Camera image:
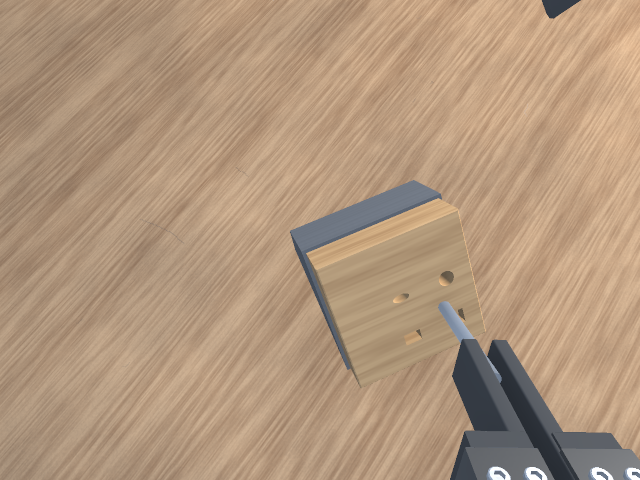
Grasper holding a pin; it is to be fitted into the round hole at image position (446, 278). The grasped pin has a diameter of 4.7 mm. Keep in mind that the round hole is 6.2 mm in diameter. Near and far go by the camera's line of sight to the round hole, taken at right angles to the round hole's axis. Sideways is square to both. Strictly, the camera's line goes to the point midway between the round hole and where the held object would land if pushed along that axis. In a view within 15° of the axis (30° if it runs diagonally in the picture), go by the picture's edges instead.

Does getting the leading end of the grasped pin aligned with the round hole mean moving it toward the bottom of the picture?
No
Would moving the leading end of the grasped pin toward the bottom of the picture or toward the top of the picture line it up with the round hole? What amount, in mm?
8.5 mm up
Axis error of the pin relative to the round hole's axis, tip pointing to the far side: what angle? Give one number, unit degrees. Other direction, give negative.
+8
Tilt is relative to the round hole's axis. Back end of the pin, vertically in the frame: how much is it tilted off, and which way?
6°, down
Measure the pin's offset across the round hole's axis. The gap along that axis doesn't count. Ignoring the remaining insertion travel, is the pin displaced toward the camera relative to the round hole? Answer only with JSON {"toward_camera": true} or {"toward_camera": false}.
{"toward_camera": false}
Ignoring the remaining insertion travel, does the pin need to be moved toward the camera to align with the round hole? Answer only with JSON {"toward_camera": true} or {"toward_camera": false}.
{"toward_camera": true}
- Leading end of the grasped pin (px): [444, 306]
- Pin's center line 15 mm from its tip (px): [457, 325]
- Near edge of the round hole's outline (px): [441, 273]
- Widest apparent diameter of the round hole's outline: 16 px
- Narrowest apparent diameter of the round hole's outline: 13 px
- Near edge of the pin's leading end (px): [440, 303]
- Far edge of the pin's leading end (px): [448, 310]
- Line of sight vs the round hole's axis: 37°
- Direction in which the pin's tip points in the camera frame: [-0.06, -0.32, 0.95]
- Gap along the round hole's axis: 0.6 mm
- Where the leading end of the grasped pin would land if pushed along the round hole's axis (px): [443, 306]
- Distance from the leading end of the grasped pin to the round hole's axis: 11.6 mm
